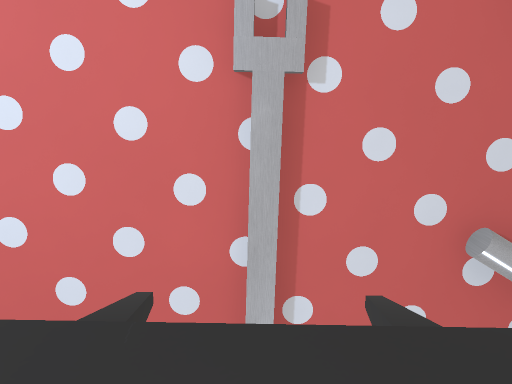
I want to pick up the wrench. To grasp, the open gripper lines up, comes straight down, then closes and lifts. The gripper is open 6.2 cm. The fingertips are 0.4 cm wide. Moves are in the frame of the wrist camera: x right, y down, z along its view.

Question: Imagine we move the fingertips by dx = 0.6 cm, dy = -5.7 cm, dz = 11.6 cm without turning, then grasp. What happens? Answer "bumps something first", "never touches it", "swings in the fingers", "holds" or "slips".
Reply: holds

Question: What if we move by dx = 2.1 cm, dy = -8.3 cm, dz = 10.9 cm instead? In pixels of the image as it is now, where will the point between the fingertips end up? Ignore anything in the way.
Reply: [294, 102]

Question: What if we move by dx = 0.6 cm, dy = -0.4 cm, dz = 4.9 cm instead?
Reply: [273, 258]

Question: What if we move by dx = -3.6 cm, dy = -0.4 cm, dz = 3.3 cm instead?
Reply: [162, 265]

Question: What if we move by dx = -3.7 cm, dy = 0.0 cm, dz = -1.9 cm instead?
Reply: [106, 320]

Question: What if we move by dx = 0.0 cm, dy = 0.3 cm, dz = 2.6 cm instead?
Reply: [258, 287]

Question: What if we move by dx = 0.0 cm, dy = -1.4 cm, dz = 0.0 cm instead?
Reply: [258, 251]

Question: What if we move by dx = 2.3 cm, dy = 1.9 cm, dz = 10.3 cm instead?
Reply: [298, 282]

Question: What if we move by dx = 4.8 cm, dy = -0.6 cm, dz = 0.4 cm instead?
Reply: [416, 275]
